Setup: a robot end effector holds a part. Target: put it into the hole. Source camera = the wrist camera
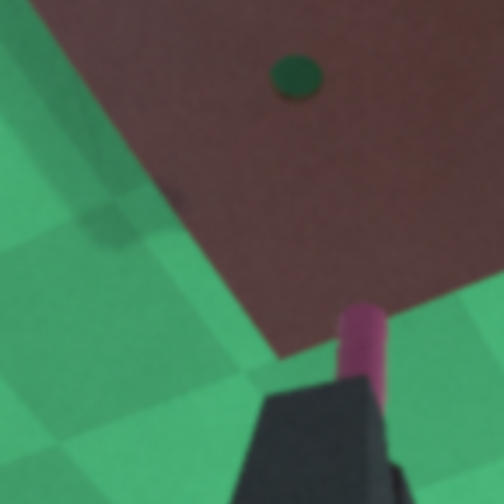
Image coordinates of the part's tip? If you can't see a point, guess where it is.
(363, 319)
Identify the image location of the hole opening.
(296, 78)
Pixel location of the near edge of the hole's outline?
(297, 54)
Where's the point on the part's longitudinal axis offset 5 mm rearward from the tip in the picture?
(362, 347)
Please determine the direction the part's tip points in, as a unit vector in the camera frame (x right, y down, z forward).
[0.05, -0.51, 0.86]
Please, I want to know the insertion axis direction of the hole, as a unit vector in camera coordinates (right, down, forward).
[0.02, -0.52, 0.86]
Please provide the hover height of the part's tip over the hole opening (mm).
15.5
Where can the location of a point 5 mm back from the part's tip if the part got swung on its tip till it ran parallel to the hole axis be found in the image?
(363, 347)
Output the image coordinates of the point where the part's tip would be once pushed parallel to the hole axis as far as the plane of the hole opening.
(364, 241)
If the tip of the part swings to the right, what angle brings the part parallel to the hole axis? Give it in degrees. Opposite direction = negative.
-2
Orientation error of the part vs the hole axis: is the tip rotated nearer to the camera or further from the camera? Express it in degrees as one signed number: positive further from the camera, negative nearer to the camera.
0
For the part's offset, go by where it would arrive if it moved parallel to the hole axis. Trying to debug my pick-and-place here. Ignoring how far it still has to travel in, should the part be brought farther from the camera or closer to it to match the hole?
Closer
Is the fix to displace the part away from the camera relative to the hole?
No
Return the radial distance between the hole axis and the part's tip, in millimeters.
23.9
